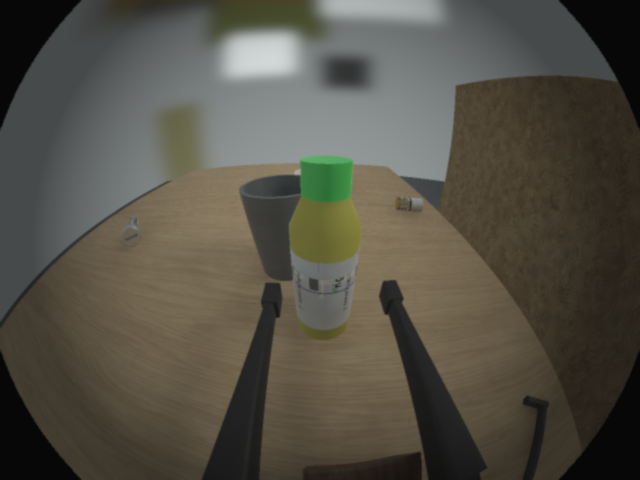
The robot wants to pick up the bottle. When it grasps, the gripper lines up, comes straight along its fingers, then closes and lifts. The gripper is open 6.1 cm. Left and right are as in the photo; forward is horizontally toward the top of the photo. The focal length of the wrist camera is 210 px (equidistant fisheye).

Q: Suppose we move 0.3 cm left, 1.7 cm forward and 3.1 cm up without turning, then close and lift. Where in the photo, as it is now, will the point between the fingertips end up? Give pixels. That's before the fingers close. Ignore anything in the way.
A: (327, 232)

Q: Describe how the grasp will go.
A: It's held firmly, and lifts cleanly.

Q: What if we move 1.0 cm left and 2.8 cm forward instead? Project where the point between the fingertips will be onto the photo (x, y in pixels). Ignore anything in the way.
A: (316, 263)

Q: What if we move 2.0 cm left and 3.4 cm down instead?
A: (302, 323)

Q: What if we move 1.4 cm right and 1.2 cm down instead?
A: (352, 303)

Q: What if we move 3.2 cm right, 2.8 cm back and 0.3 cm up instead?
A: (394, 321)

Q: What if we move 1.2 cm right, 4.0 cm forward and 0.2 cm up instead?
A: (345, 250)

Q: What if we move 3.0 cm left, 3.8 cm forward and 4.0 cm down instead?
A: (292, 291)

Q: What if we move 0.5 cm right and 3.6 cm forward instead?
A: (336, 256)

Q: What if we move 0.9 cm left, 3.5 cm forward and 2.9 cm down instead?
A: (317, 285)
